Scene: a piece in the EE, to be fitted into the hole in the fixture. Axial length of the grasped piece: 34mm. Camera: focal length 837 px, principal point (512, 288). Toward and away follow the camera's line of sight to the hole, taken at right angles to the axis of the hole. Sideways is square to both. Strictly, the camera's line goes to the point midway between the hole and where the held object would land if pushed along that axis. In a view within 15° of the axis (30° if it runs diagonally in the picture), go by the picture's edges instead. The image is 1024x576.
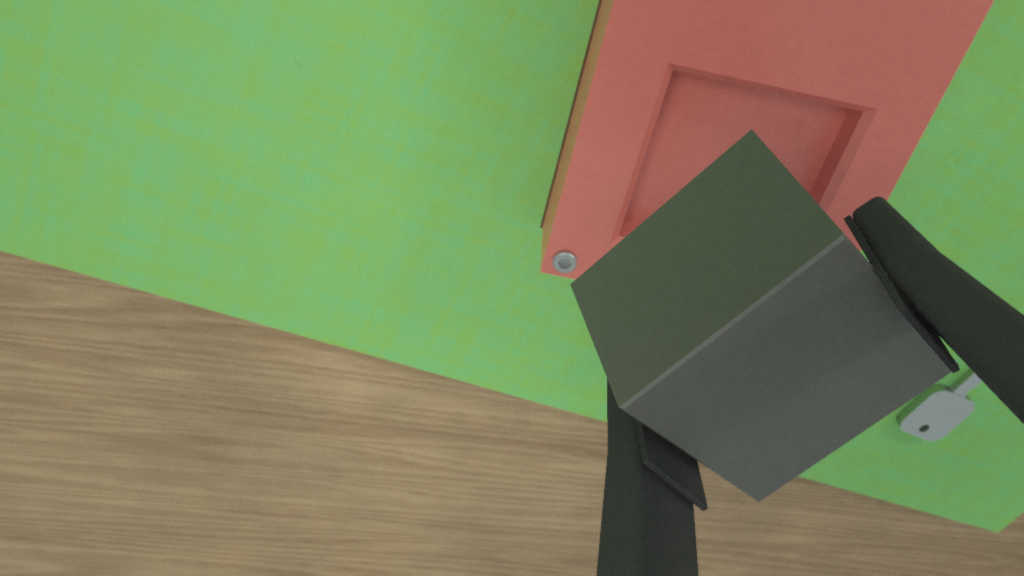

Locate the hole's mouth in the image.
(735, 181)

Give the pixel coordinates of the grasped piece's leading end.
(719, 267)

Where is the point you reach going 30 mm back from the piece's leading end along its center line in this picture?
(786, 372)

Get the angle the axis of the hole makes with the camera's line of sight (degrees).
30°

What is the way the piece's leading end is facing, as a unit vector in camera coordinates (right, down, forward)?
[-0.18, -0.61, 0.77]

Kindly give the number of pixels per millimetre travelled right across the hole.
4.2

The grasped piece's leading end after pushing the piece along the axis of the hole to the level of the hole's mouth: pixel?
(691, 156)

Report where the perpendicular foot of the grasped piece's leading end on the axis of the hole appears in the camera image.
(773, 295)

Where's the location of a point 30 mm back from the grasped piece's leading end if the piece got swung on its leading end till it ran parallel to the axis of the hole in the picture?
(745, 368)

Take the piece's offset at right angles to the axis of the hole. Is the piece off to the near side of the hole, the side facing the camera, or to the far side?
near

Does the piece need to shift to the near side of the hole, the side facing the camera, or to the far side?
far

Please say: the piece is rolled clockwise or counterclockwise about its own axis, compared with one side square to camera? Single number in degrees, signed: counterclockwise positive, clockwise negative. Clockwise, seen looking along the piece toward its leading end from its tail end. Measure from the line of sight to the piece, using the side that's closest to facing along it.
10

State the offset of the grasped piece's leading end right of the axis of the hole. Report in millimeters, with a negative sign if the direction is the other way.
-8

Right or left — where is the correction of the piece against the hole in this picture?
Right

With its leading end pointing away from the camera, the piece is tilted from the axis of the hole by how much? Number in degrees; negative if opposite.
-8

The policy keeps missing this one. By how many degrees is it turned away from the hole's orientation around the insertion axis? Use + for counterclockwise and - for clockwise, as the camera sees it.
-35°

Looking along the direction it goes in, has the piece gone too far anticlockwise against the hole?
No

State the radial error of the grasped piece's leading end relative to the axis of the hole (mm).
13 mm
